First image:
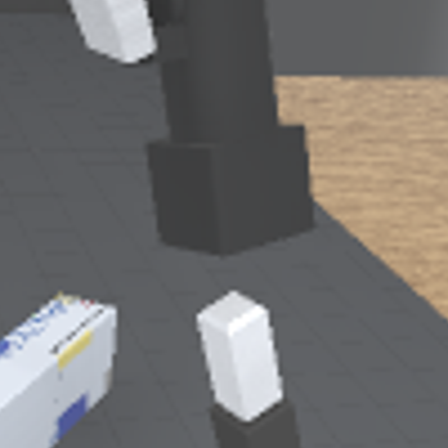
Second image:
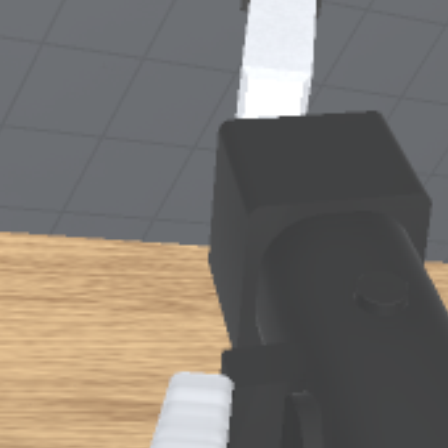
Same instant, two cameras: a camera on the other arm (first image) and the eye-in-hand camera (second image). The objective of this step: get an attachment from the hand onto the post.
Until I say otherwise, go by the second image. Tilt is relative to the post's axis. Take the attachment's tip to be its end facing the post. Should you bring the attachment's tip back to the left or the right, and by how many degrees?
The right, 15°
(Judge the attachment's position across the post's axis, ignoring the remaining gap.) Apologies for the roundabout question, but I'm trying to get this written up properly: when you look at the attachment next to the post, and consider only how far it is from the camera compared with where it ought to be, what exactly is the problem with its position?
It's too far from the camera
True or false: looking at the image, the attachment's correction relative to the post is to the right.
False
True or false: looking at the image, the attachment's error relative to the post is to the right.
True
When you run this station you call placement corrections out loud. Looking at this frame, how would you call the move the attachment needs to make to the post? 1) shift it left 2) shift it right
1
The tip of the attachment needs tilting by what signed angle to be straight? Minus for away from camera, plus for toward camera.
+14°
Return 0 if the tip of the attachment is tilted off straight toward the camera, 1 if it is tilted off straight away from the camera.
1
